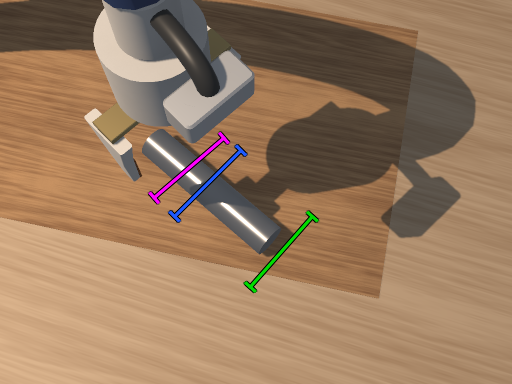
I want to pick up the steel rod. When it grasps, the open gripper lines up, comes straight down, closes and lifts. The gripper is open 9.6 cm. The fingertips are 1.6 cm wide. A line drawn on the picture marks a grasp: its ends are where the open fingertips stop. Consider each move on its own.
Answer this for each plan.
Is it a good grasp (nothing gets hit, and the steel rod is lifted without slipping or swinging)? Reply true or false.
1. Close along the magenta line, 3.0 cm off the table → false
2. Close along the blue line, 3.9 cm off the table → false
